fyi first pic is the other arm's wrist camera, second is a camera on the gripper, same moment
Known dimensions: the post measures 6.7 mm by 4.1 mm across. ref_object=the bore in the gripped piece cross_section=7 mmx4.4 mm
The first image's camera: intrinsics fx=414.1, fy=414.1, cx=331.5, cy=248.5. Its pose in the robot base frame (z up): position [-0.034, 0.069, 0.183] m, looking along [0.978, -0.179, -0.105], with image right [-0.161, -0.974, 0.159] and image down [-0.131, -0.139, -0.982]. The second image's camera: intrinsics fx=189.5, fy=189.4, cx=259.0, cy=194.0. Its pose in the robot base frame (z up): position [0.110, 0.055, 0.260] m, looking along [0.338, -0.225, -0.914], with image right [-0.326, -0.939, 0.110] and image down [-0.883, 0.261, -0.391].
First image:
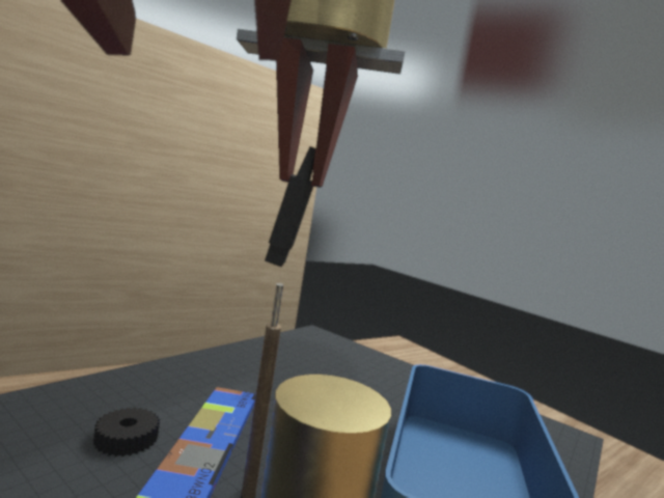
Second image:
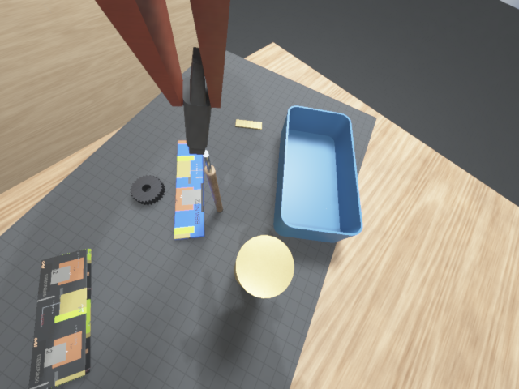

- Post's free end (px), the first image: [279, 284]
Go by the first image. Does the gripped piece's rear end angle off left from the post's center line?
No
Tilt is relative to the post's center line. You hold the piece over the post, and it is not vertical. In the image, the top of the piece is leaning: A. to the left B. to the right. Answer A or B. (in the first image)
B
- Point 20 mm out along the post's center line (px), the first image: [285, 250]
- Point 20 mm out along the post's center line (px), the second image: [201, 136]
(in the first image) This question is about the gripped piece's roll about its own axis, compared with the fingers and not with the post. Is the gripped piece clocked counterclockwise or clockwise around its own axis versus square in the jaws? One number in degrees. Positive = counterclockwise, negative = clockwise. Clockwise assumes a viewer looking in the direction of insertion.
2
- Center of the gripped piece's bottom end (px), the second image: [196, 146]
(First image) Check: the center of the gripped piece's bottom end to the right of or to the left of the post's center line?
Left
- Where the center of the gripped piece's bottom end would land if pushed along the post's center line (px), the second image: [200, 157]
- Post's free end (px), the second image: [205, 153]
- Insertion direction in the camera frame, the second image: [-0.11, 0.39, 0.91]
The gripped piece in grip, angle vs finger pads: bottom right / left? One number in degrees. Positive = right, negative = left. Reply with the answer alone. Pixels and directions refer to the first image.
-11
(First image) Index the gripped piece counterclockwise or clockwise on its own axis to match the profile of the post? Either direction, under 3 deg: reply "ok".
Counterclockwise
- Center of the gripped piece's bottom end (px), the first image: [275, 261]
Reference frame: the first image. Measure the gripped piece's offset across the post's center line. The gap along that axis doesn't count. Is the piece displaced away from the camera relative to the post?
No
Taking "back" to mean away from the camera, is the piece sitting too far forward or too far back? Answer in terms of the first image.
too far forward
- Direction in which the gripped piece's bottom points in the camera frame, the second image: [-0.31, 0.29, 0.91]
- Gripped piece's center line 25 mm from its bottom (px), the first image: [289, 220]
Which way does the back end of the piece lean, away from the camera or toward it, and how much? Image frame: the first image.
Toward the camera, 8 degrees.
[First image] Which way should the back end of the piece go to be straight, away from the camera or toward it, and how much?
Away from the camera, 8 degrees.
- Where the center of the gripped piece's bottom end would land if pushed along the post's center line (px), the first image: [271, 284]
